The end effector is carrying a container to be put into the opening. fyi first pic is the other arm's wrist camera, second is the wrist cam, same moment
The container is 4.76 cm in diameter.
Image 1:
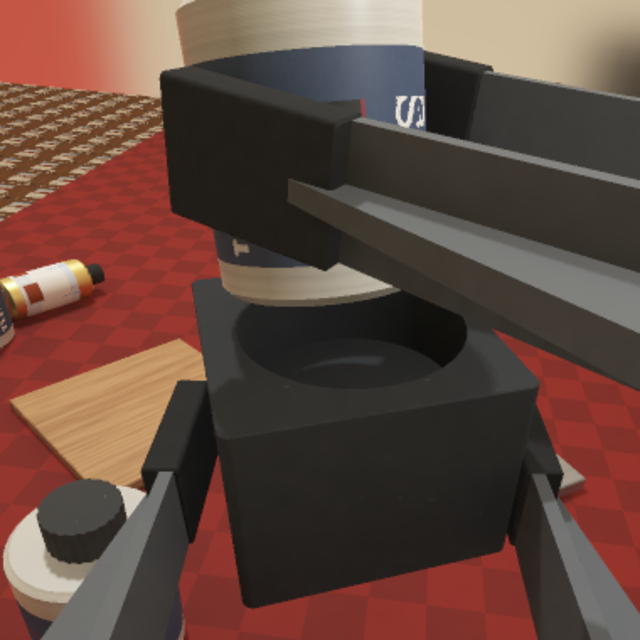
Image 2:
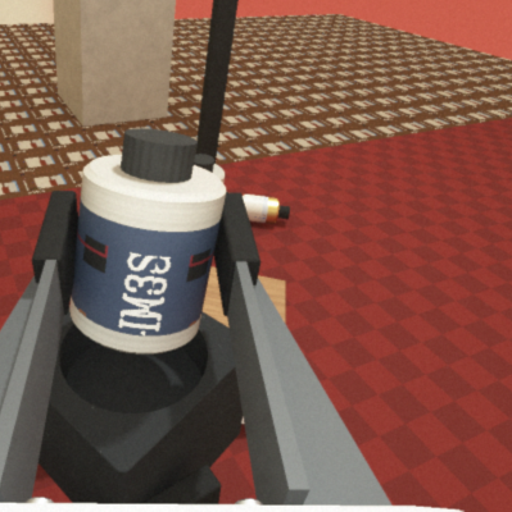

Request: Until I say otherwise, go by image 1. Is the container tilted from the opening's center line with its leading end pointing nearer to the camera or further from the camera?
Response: Nearer
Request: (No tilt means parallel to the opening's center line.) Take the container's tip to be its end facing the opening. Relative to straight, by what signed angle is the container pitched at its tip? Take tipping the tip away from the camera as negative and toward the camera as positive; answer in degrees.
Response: +11.8°
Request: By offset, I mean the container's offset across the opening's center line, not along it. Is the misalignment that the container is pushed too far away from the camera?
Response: Yes
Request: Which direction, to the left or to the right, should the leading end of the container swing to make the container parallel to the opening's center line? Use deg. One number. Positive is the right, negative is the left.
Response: -5.0
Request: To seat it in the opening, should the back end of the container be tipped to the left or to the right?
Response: right
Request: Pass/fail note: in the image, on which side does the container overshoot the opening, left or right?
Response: Left
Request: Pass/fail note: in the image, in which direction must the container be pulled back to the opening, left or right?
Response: Right
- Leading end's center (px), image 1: (327, 279)
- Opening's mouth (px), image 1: (352, 323)
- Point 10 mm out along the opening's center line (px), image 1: (352, 284)
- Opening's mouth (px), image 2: (133, 349)
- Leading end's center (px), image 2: (134, 316)
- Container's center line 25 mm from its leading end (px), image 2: (143, 255)
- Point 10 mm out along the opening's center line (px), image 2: (133, 328)
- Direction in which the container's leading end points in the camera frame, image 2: [-0.14, 0.94, 0.33]
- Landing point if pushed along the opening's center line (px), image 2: (134, 335)
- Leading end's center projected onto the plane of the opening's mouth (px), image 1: (328, 316)
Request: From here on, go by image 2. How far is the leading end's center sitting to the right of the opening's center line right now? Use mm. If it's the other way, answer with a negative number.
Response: 0.3
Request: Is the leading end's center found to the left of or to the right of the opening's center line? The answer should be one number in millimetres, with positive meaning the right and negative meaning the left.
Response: 0.3
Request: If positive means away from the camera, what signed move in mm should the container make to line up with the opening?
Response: -6.8 mm
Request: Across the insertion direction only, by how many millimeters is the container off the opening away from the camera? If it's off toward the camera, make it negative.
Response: +6.8 mm
